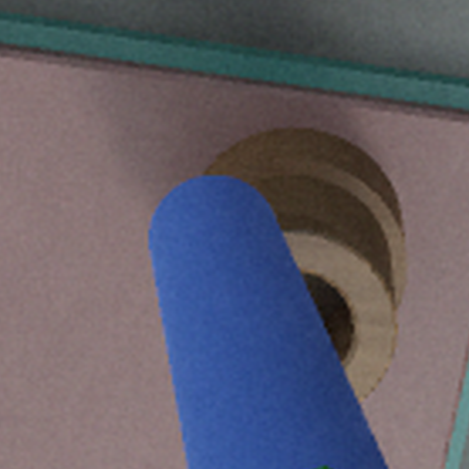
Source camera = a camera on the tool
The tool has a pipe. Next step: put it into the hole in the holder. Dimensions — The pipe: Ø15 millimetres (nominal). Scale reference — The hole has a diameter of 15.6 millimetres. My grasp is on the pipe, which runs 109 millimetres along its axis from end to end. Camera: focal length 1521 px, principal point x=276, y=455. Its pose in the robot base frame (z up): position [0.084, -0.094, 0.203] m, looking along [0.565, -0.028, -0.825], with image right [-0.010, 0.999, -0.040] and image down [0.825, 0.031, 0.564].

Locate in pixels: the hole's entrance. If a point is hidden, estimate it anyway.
x=288, y=332

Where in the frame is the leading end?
x=213, y=238

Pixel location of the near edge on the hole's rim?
x=296, y=272

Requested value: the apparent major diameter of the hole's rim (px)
130

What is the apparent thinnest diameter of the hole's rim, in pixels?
117

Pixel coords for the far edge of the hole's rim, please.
x=281, y=389

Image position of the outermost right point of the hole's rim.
x=353, y=339

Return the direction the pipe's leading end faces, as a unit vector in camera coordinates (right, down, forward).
[-0.13, -0.42, 0.90]

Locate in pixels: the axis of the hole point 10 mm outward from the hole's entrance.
x=286, y=369

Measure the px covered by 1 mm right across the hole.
8.3

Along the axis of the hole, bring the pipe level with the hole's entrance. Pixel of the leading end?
x=214, y=233

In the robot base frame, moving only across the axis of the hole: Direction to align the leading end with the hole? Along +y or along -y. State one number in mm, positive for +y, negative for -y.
8.9

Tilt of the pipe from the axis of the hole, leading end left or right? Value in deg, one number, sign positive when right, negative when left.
-8

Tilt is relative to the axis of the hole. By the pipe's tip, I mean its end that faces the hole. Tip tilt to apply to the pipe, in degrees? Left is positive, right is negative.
-8°

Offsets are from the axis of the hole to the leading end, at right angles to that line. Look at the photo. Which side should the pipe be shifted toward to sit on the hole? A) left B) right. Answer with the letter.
B

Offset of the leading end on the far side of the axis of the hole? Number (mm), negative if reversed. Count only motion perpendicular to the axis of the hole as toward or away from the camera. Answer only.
-11.4

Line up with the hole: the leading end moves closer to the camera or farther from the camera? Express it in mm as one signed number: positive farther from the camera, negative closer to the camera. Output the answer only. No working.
11.4

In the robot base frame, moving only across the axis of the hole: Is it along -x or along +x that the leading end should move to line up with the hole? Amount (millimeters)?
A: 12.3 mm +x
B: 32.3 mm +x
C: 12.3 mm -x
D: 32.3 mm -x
A

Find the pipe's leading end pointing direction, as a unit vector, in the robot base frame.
[0.16, -0.17, -0.97]

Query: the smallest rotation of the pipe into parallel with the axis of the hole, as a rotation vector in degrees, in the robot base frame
[9, 5, 1]

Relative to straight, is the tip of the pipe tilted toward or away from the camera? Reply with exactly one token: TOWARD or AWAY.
AWAY

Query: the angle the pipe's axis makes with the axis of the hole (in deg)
10
